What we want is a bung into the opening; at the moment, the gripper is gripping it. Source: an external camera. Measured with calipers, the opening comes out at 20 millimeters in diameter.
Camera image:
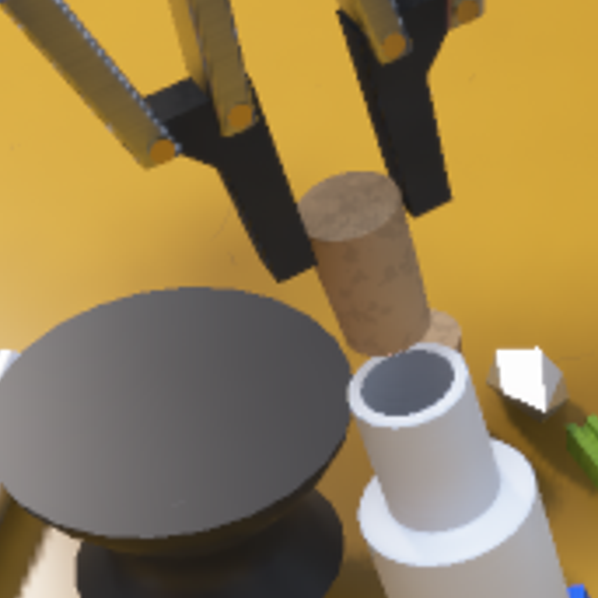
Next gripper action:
It's lined up and straight, so slide it straight in.
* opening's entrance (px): (407, 382)
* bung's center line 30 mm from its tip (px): (347, 205)
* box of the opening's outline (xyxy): [360, 350, 454, 416]
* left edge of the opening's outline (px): (361, 397)
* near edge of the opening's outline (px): (417, 412)
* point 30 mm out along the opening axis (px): (368, 268)
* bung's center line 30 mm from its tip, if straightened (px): (347, 205)
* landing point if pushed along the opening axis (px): (406, 382)
